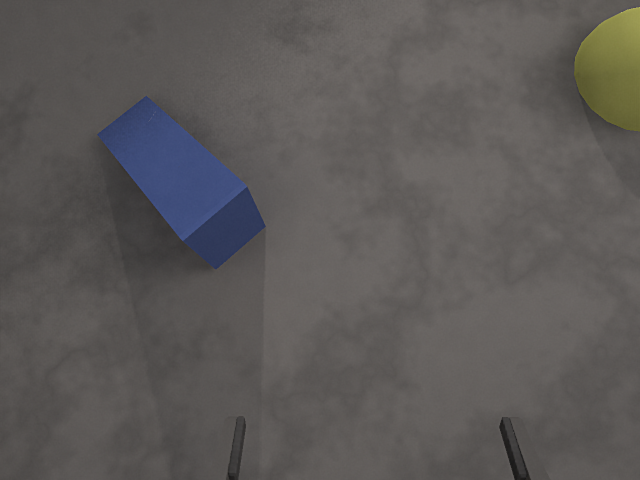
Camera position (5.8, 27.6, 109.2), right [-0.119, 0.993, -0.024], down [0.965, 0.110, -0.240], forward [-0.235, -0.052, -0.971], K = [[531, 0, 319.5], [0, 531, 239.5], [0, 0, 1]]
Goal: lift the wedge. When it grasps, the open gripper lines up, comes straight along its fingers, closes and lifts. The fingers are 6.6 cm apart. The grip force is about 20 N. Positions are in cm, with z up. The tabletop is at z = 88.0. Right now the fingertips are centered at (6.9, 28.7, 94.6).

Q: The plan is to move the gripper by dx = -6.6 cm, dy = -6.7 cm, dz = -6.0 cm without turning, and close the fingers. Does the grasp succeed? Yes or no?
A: Yes
